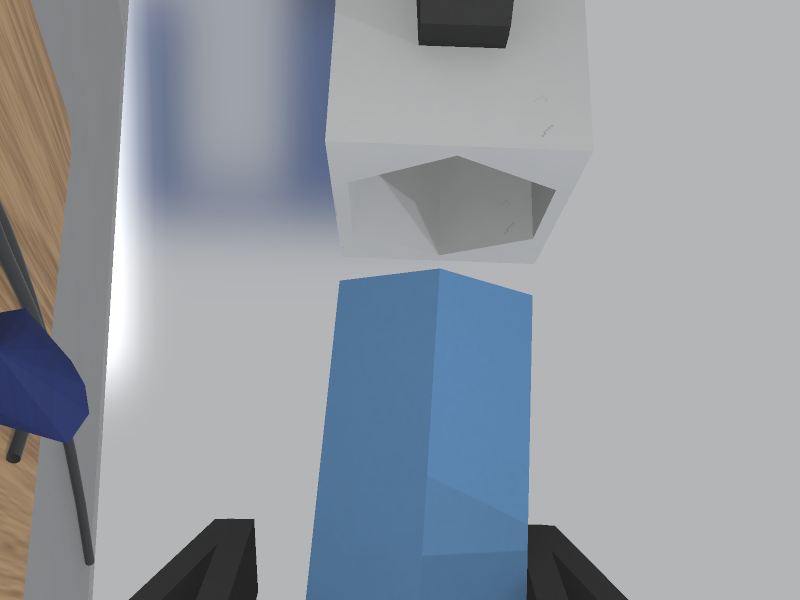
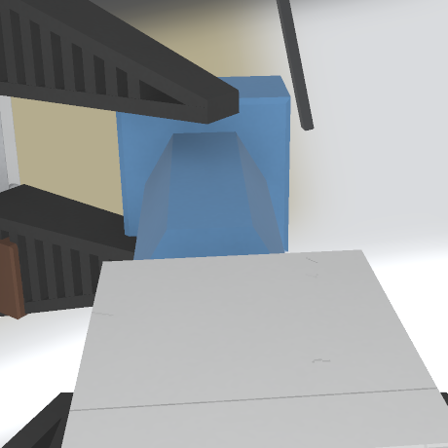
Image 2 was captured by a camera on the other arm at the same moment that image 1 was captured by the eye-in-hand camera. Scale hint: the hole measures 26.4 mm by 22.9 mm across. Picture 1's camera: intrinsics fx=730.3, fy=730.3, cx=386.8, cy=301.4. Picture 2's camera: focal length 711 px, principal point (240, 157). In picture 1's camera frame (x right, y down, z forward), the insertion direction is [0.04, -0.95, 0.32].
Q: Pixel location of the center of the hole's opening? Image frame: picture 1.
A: (446, 212)
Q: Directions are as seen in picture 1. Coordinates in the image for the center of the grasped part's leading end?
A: (432, 304)
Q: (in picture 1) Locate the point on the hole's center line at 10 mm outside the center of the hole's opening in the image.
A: (445, 292)
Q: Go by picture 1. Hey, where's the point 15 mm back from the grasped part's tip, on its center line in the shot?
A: (423, 442)
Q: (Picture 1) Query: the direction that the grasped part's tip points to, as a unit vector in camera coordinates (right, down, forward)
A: [0.08, -0.95, 0.31]
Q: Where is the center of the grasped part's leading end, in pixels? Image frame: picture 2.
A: (211, 292)
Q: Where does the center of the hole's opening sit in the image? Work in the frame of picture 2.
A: (235, 353)
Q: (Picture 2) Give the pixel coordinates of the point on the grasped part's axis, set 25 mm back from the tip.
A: (207, 214)
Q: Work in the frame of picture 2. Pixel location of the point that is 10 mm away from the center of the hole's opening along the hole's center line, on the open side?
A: (230, 311)
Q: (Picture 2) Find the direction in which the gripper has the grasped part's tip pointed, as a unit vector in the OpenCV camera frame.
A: [0.07, 0.36, -0.93]
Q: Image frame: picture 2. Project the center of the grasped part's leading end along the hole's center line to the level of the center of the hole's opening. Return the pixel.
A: (216, 343)
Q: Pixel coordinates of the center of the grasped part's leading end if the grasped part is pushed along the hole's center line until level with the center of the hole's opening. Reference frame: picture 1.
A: (434, 203)
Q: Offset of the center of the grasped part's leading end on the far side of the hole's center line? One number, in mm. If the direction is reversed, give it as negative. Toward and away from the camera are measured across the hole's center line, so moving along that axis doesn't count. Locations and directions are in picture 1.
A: -2
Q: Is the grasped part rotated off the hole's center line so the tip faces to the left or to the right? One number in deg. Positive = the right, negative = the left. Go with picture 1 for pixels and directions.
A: 2.4
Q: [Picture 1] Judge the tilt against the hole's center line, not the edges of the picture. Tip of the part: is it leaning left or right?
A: Right.
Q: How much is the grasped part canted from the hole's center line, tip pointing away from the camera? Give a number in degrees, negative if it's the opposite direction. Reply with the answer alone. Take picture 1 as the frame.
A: -0.7
